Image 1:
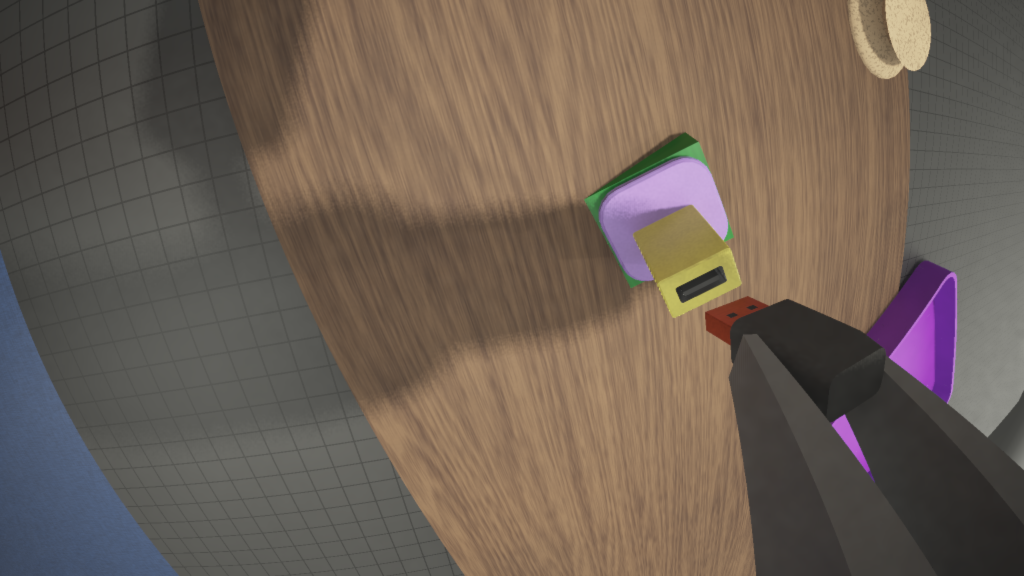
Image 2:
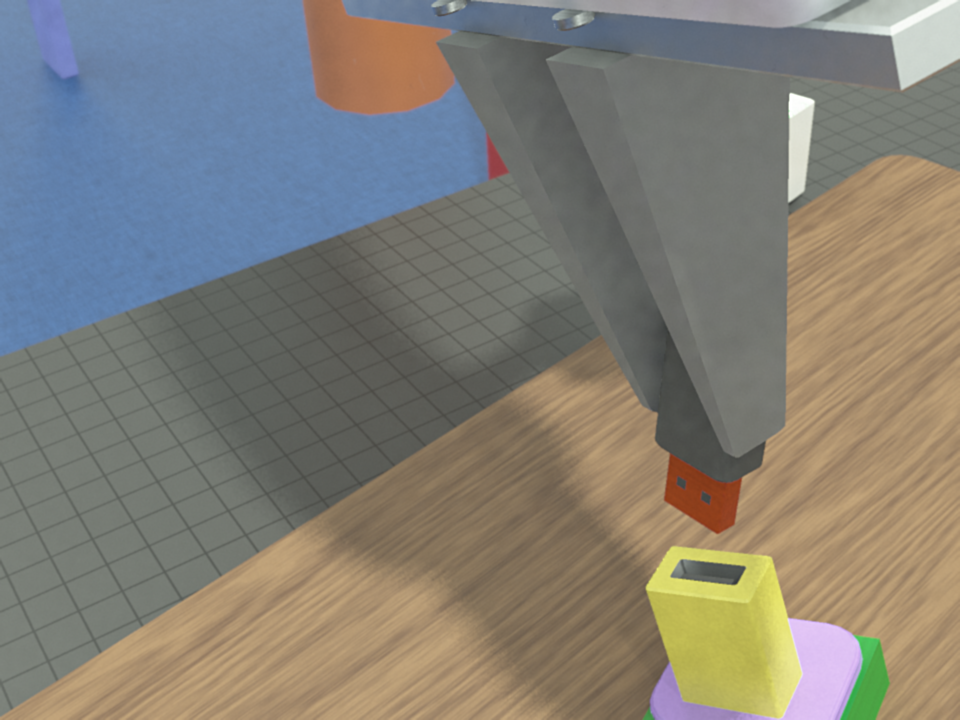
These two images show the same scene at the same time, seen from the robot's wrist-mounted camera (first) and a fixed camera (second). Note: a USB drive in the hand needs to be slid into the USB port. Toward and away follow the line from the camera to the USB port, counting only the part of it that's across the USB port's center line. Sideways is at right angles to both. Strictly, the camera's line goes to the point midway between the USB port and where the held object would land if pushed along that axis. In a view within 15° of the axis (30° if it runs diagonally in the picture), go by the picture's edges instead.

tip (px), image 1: (727, 312)
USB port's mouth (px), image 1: (701, 284)
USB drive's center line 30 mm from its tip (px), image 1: (825, 366)
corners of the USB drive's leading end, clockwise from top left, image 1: (703, 311), (747, 295), (748, 314), (705, 331)
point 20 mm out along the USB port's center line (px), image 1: (732, 335)
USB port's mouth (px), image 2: (707, 571)
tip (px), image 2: (698, 513)
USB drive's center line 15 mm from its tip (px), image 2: (709, 438)
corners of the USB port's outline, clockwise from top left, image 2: (680, 558), (747, 566), (736, 585), (668, 577)
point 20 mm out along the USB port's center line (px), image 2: (680, 478)
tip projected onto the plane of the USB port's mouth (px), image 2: (716, 572)
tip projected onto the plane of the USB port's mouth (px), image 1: (707, 281)
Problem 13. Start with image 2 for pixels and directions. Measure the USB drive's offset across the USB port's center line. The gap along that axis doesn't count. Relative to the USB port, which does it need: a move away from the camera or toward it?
away
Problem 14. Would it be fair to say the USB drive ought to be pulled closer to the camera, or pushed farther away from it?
pushed
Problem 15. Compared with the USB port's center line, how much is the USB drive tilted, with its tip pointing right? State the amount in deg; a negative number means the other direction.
-20
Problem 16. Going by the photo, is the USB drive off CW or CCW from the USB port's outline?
It's off 18° CW.
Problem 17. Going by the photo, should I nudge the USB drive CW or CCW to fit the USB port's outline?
Nudge it 18° CCW.
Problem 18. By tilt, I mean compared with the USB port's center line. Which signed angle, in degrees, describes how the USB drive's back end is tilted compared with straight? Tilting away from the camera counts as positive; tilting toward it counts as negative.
-3°
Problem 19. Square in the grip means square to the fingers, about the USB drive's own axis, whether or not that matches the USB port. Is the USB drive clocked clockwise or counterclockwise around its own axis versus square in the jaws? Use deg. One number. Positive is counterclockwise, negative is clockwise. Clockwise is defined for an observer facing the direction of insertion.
+13
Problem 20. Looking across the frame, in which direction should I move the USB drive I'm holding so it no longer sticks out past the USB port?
To the left.
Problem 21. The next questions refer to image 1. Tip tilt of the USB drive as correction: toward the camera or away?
As correction, the tip should be tilted 5° toward the camera.
